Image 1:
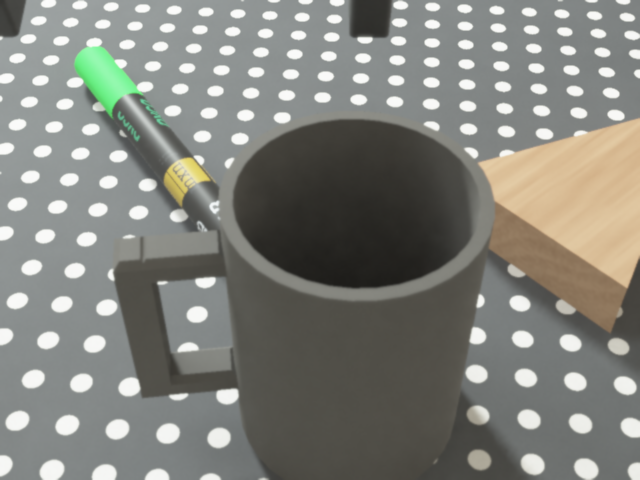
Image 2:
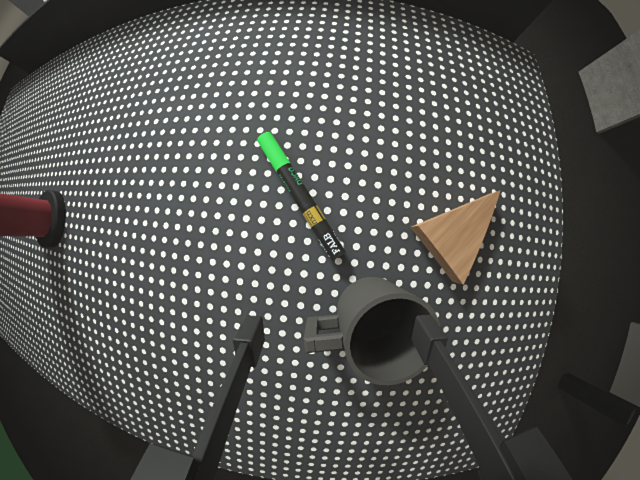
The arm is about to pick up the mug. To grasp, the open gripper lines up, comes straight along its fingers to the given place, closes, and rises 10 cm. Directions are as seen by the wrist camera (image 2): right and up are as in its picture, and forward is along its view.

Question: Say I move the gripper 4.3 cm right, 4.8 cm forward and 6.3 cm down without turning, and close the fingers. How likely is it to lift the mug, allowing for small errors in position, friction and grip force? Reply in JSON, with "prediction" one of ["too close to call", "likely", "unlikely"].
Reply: {"prediction": "unlikely"}

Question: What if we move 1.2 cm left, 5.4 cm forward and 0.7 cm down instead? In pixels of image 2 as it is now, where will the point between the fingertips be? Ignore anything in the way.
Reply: [316, 314]

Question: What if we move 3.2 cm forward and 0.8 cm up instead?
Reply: [336, 301]

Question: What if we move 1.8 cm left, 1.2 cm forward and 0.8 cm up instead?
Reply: [304, 309]

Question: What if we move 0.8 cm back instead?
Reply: [341, 336]
